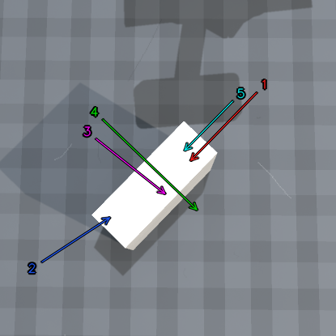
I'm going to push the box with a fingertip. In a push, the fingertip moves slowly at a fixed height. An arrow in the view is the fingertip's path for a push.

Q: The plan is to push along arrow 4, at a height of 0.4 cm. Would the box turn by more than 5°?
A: Yes
